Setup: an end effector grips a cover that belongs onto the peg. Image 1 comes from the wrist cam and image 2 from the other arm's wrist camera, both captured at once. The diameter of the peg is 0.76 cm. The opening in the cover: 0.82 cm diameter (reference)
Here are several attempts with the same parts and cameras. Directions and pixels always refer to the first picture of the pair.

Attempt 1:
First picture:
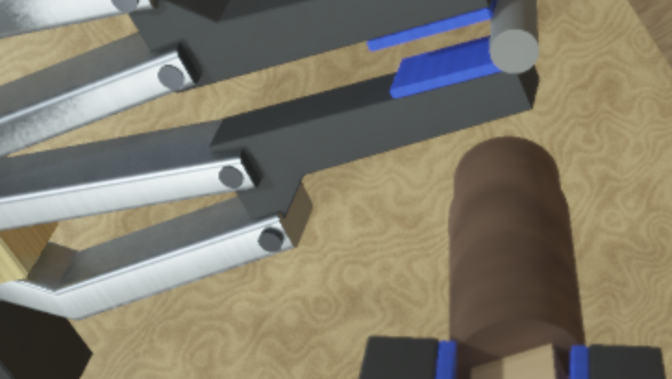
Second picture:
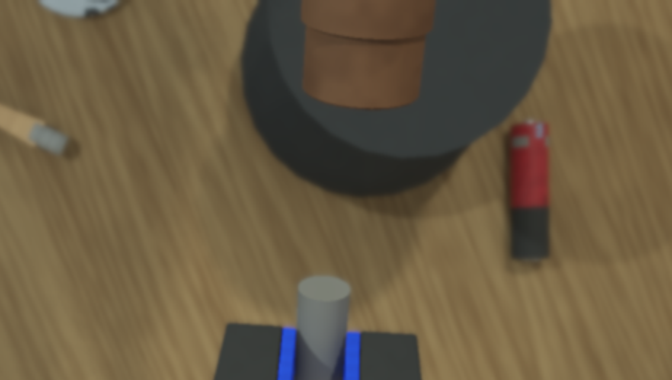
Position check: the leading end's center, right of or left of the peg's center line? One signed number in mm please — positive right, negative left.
-1

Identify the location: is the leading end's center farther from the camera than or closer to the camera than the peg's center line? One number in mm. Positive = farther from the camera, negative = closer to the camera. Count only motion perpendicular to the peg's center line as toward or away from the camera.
4
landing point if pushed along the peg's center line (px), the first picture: [505, 73]
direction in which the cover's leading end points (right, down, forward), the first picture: [-0.01, -0.65, 0.76]
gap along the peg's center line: 30 mm

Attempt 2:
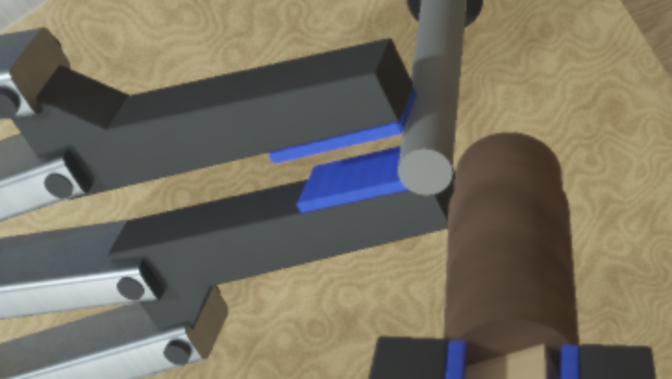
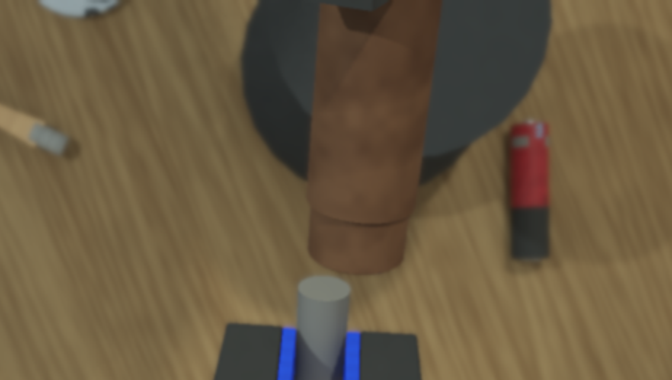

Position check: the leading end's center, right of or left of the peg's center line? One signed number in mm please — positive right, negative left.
12
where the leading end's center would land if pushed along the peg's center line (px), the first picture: [508, 174]
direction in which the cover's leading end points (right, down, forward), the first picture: [0.02, -0.66, 0.75]
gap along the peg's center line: 0 mm

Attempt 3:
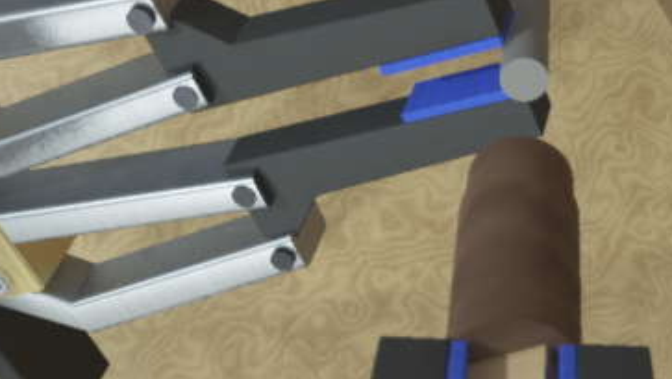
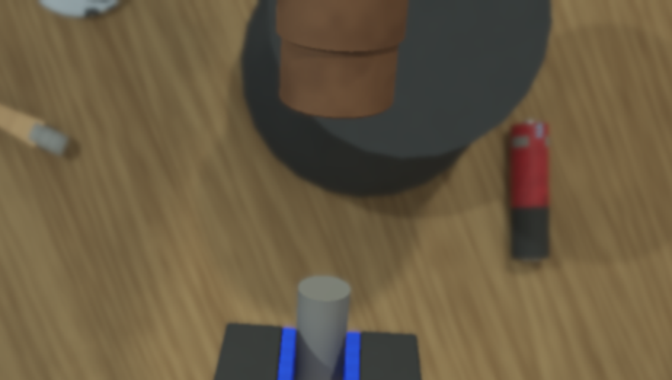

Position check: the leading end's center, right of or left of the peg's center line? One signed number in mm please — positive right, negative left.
0

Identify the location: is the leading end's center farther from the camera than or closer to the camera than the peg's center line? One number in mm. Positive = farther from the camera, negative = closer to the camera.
0
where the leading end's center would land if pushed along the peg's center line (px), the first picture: [524, 79]
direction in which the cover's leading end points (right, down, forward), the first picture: [0.06, -0.65, 0.76]
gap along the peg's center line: 28 mm

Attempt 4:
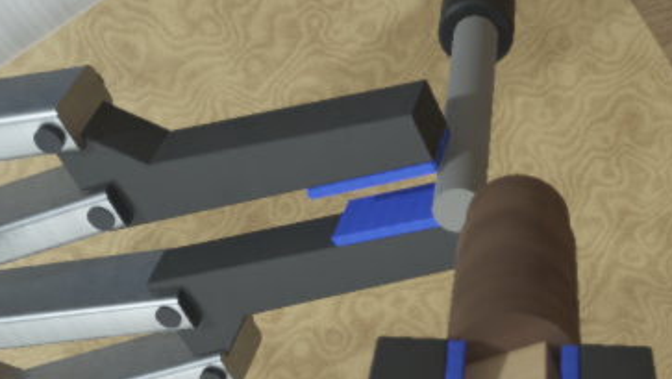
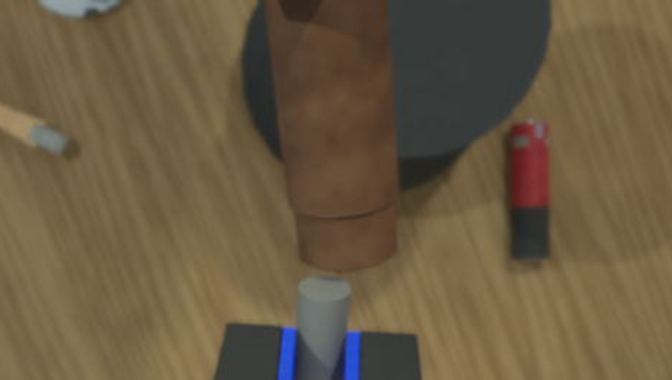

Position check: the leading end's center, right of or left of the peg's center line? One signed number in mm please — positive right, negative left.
8
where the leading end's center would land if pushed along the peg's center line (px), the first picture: [517, 213]
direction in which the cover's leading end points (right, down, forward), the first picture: [0.05, -0.52, 0.85]
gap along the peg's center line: 2 mm
